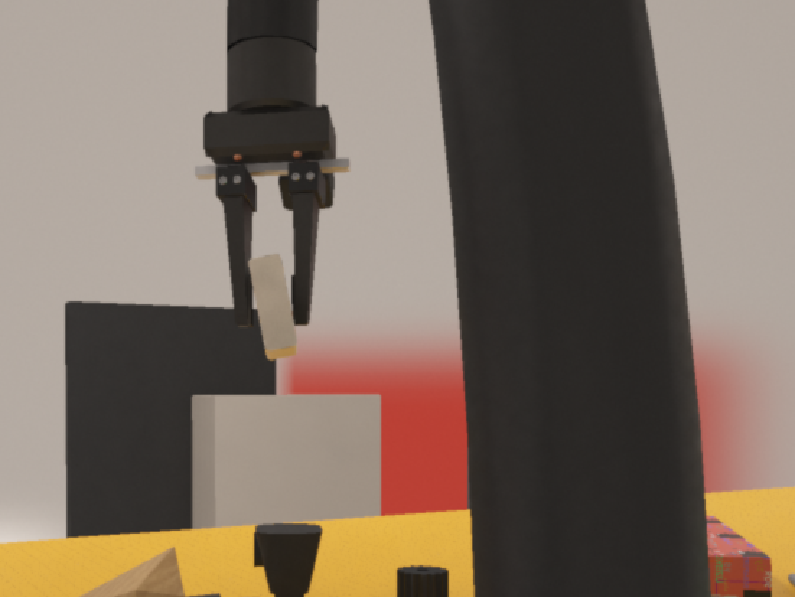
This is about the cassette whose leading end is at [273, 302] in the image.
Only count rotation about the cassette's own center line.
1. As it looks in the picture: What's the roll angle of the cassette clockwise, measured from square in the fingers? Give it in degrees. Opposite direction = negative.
-11
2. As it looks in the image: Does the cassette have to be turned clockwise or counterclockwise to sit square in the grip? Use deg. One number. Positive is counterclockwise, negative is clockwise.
-11
